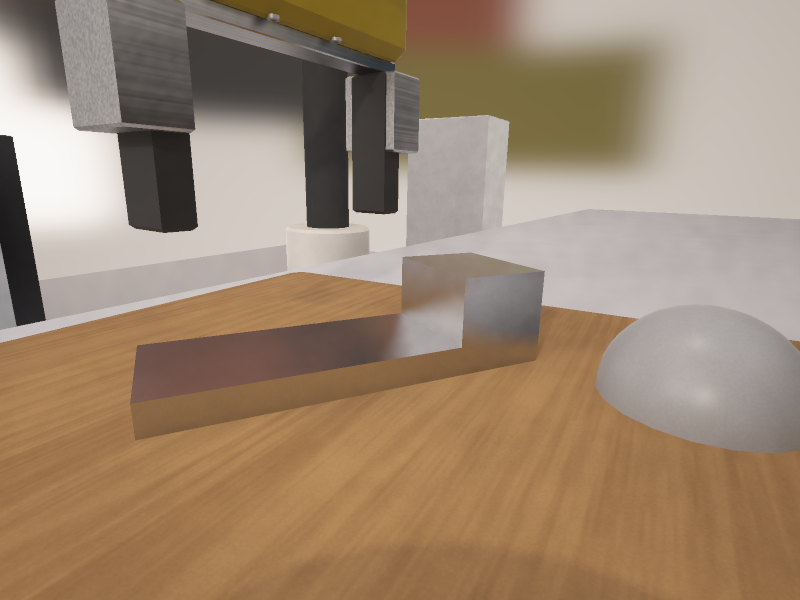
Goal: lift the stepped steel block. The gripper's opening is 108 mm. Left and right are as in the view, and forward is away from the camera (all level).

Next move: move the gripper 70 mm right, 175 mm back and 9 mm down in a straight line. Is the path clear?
Yes
